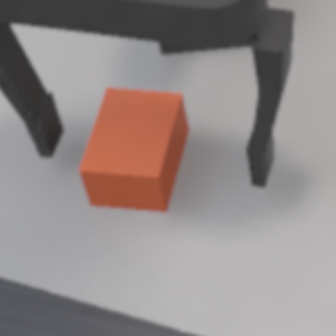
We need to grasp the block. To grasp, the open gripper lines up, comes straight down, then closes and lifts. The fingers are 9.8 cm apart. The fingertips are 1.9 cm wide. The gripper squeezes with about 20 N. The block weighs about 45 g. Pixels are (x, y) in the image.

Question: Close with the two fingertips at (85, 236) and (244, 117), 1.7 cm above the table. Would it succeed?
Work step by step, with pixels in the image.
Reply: Way in: clear.
The fingers overlap it by 0.8 cm from their tips.
They meet a corner or a slope.
That's too steep for friction to hold.
Answer: No.
